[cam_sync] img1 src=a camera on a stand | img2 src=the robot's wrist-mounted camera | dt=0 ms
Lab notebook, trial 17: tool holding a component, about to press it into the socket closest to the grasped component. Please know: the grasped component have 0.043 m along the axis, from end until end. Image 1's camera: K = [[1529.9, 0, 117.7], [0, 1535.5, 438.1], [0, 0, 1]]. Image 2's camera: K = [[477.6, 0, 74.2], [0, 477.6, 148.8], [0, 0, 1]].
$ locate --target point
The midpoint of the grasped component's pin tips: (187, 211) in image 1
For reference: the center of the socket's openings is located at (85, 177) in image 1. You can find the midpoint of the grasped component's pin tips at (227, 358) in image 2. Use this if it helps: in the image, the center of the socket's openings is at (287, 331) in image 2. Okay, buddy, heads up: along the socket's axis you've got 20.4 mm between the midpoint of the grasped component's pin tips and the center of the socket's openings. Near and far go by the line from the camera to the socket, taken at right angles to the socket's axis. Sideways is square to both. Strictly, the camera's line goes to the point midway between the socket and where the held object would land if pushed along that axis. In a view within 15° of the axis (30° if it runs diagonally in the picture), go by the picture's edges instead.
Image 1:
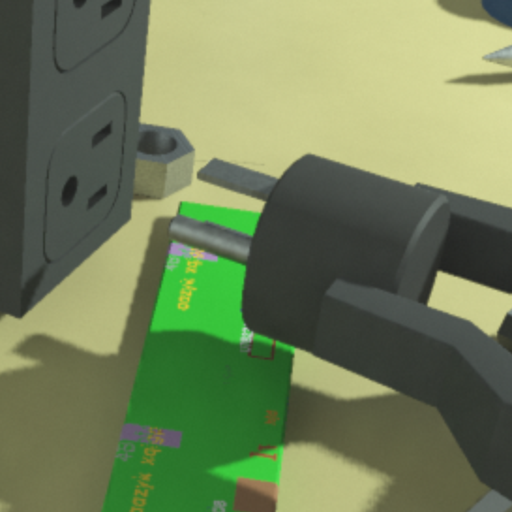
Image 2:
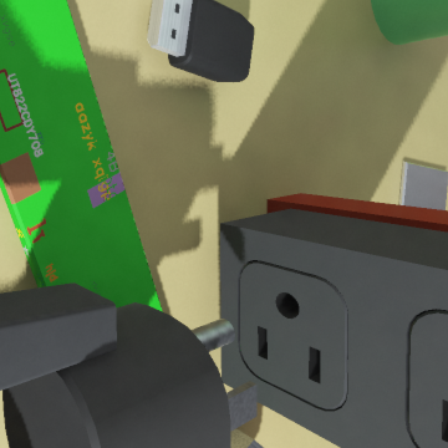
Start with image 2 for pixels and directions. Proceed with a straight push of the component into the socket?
Yes. It's lined up and straight, so guide it straight in.
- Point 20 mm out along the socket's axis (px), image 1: (184, 211)
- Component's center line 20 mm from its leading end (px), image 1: (291, 247)
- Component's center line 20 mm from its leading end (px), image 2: (153, 392)
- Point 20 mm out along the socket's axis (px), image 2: (228, 357)
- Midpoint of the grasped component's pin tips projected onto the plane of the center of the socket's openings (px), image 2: (287, 331)
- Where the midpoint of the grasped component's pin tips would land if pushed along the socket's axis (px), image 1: (86, 177)
